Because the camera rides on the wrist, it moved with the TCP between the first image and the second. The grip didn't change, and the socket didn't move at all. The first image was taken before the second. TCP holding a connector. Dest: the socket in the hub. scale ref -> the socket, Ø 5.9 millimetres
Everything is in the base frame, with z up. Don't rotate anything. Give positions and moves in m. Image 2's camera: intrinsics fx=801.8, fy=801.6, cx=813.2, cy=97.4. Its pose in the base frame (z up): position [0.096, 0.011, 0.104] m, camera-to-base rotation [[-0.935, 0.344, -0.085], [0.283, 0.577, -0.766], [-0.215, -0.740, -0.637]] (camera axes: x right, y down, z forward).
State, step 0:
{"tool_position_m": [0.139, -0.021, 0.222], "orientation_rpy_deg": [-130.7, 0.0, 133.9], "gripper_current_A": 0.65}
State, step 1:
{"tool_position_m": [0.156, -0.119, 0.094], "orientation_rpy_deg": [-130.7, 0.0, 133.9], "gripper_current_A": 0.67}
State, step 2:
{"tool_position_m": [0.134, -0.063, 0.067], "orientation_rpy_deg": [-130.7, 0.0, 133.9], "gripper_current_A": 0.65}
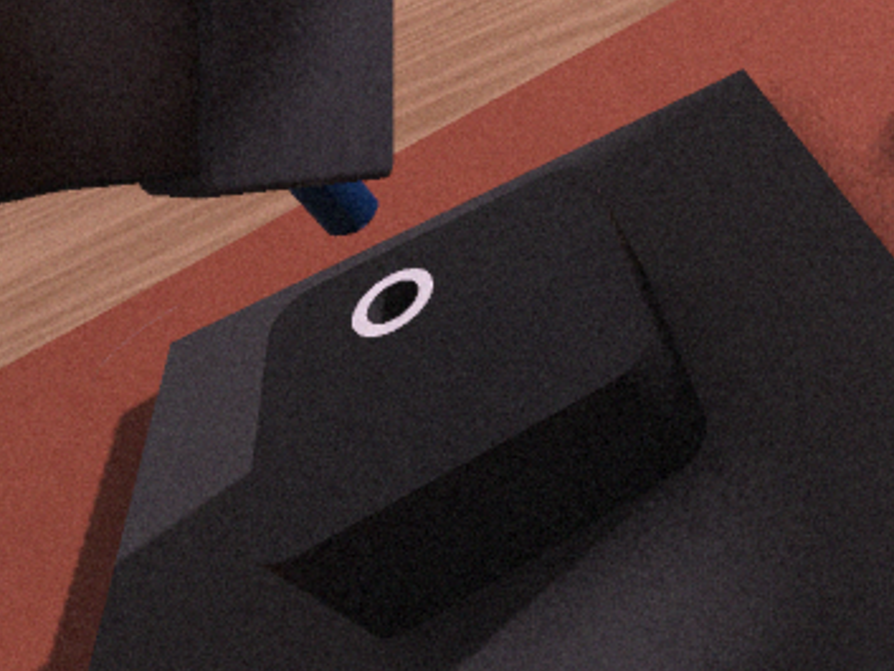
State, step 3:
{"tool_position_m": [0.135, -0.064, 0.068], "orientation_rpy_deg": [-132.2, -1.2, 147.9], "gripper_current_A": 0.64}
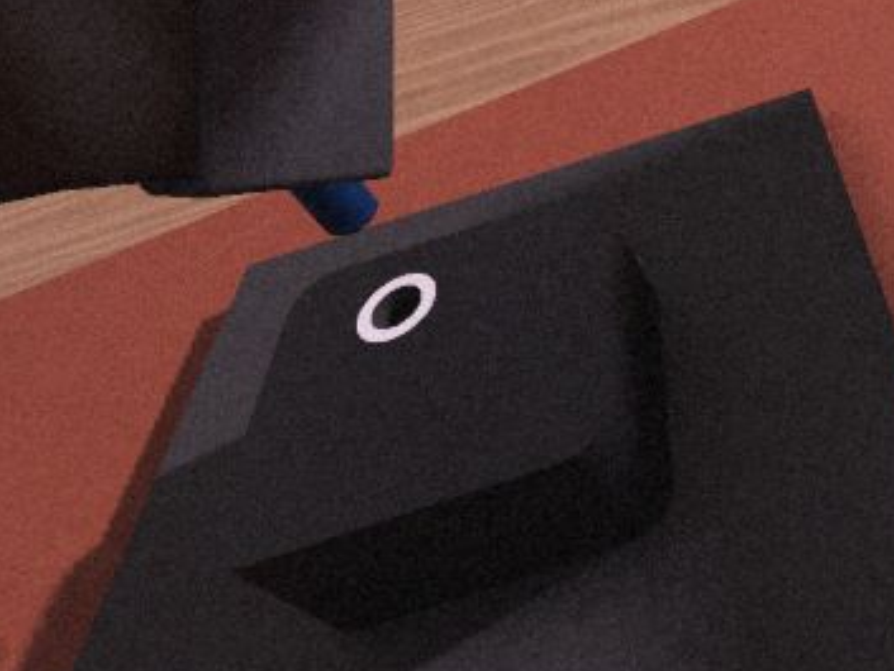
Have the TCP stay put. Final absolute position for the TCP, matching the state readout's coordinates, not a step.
[0.135, -0.064, 0.068]
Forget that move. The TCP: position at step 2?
[0.134, -0.063, 0.067]
